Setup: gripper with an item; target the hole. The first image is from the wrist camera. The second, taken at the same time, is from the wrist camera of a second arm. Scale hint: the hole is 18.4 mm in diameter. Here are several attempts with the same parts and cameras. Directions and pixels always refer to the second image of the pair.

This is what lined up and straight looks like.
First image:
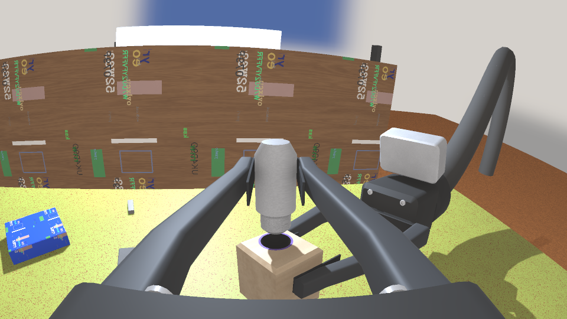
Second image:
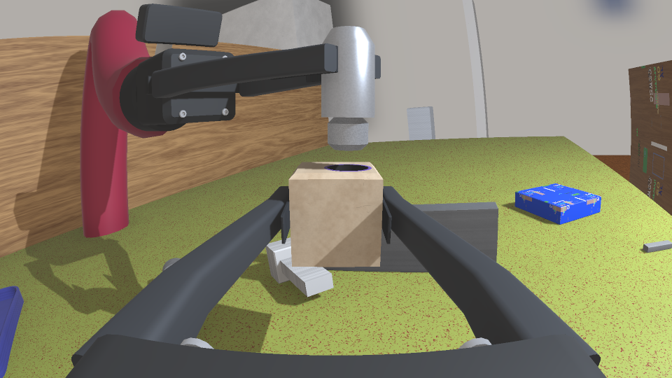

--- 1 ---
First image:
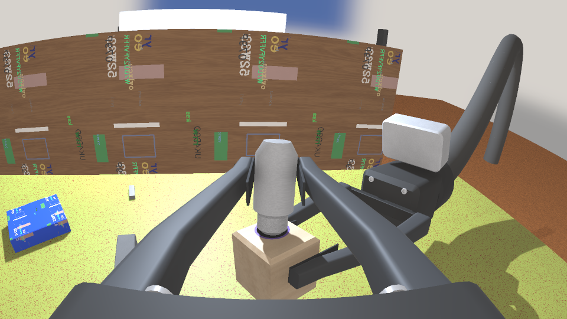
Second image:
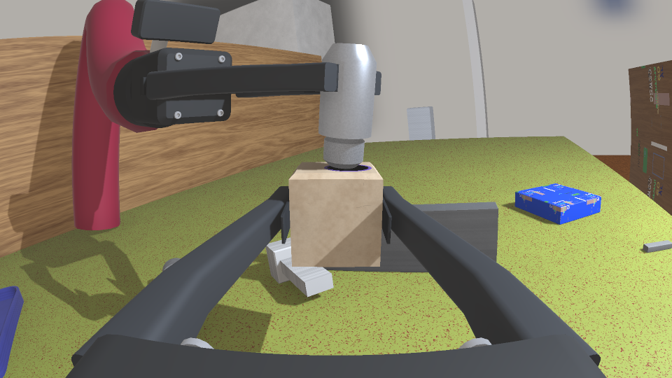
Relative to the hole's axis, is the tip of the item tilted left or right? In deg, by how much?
Left, 3 degrees
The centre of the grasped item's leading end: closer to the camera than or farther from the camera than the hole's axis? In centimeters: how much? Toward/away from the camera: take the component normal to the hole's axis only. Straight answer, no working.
Farther, 0.18 cm
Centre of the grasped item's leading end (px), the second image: (342, 164)
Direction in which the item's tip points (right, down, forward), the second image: [-0.06, 0.94, 0.33]

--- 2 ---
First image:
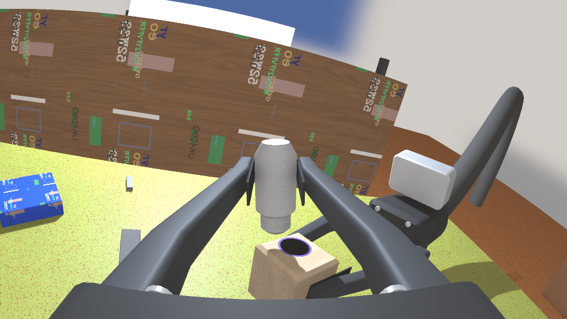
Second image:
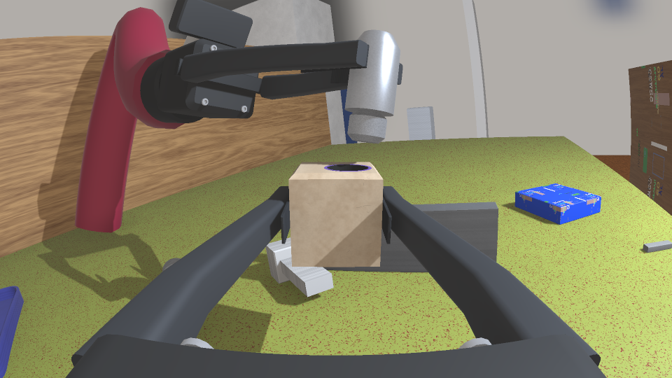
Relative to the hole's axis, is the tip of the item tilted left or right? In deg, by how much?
Left, 7 degrees
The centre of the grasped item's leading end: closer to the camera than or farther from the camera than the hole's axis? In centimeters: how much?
Farther, 1.11 cm
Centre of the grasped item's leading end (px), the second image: (365, 141)
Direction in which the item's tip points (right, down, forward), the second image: [-0.12, 0.99, 0.09]
